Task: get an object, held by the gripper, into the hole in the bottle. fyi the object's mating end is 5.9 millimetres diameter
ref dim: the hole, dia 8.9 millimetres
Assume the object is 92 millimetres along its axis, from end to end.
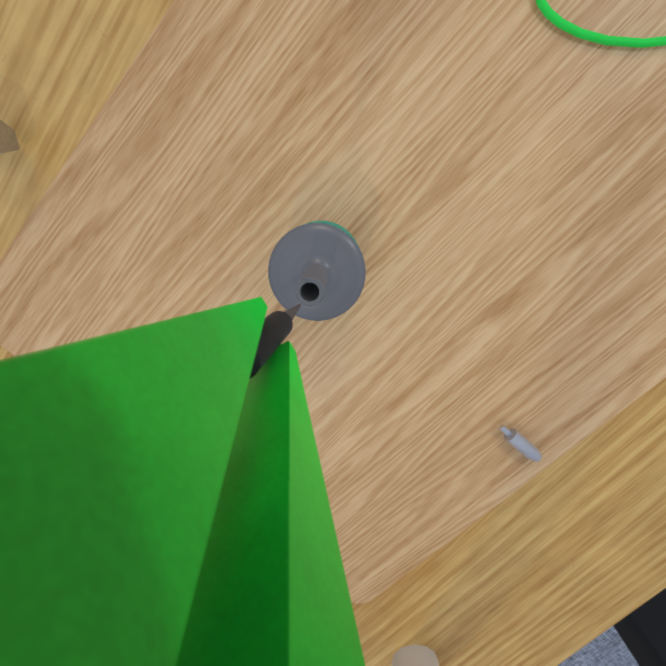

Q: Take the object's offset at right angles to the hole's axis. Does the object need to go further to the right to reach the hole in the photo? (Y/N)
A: Y

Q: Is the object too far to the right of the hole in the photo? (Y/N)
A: N

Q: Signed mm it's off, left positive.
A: 3.8 mm

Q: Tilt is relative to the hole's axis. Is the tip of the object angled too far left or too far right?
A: Too far right

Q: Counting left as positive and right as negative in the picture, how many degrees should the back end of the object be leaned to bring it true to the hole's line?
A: -2°

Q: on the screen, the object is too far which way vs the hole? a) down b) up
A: a

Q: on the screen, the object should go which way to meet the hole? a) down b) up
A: b

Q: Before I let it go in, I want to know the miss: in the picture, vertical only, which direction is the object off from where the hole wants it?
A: Down

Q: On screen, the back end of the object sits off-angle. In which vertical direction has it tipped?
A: Up

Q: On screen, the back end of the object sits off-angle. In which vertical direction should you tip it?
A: Down

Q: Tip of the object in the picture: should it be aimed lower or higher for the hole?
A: higher
